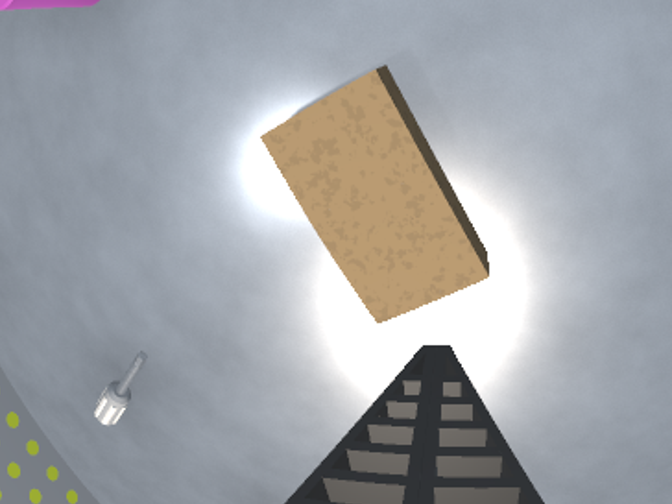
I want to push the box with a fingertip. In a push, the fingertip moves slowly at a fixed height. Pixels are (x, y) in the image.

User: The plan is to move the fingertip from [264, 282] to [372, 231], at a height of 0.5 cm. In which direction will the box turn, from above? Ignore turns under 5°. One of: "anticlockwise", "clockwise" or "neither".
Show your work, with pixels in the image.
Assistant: In the image, it goes mostly right.
The center of mass is at [379, 199]. Projected to the push's height, it's at [382, 194].
The push's line passes below the center of mass.
Pushing right, below the center of mass, turns it counterclockwise.
Answer: anticlockwise
